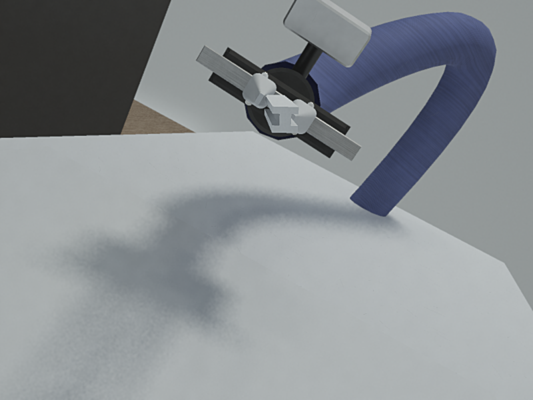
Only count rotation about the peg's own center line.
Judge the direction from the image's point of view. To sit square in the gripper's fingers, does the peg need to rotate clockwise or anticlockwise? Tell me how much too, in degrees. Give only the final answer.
31° clockwise
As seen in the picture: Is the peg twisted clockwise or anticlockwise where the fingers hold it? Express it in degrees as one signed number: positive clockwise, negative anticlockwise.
-31
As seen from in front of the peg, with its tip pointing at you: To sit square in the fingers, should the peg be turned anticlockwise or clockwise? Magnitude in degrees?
31° clockwise
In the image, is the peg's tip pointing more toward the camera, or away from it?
Toward
